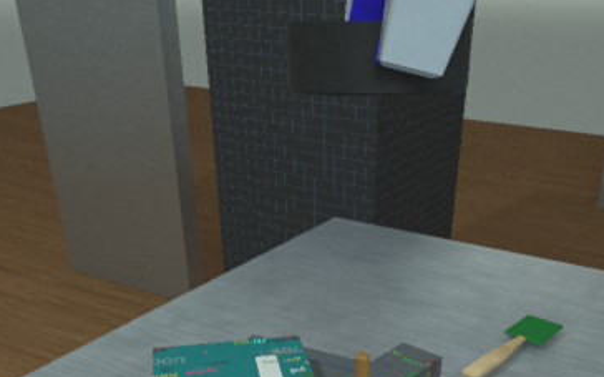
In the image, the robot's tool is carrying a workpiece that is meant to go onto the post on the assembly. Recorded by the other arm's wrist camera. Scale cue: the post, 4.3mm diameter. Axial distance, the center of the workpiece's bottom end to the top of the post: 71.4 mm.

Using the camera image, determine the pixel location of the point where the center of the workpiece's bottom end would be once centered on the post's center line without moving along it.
(372, 89)
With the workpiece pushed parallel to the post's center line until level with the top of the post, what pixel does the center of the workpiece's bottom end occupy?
(366, 353)
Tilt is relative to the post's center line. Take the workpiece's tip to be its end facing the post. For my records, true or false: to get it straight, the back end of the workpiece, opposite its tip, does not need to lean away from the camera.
True
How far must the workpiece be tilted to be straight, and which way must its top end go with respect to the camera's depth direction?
4 degrees, top end toward the camera
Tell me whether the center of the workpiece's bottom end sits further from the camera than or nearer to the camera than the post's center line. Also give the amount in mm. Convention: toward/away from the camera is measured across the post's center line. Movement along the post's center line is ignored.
0 mm
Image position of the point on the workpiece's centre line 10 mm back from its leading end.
(378, 41)
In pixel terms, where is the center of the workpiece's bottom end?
(377, 89)
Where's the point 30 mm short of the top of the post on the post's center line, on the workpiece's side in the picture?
(366, 256)
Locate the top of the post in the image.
(362, 353)
